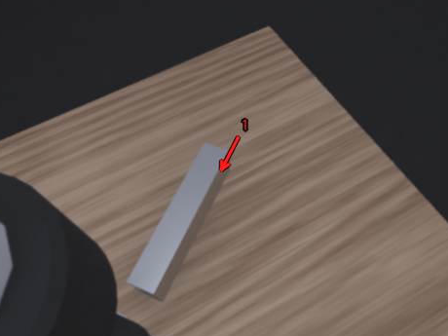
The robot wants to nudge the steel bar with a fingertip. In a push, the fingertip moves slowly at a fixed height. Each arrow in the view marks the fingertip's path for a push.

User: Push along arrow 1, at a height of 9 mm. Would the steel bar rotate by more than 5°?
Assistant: No
